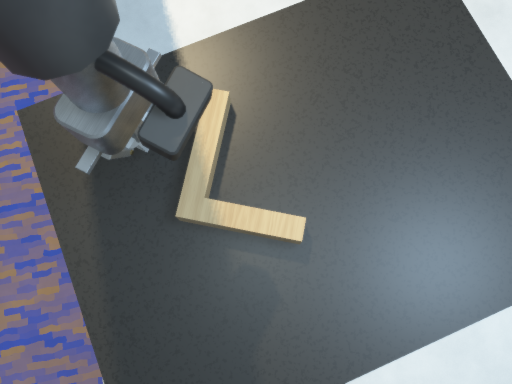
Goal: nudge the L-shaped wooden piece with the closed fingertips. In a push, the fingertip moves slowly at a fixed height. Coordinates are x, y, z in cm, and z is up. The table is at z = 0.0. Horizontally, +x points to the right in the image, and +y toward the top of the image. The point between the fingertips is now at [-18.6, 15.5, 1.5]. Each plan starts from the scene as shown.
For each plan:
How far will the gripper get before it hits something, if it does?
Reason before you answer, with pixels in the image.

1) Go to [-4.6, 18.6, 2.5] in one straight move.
Path of the gripper's tip: [145, 143] to [288, 110]
Height above the table: 1.5 cm to 2.5 cm
After 4.5 cm, a finger hits the L-shaped wooden piece at [197, 127].
Answer: About 4.5 cm

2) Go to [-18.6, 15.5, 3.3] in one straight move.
Path of the gripper's tip: [145, 143] to [140, 137]
Height above the table: 1.5 cm to 3.3 cm
Nothing is in the way.
Answer: All the way

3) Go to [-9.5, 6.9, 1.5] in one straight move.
Path of the gripper's tip: [145, 143] to [237, 230]
Height above the table: 1.5 cm to 1.5 cm
After 4.8 cm, a finger hits the L-shaped wooden piece at [187, 168].
Answer: About 4.8 cm

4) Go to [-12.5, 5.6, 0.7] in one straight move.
Path of the gripper's tip: [145, 143] to [206, 245]
Height above the table: 1.5 cm to 0.7 cm
After 6.0 cm, a finger hits the L-shaped wooden piece at [183, 186].
Answer: About 6.0 cm
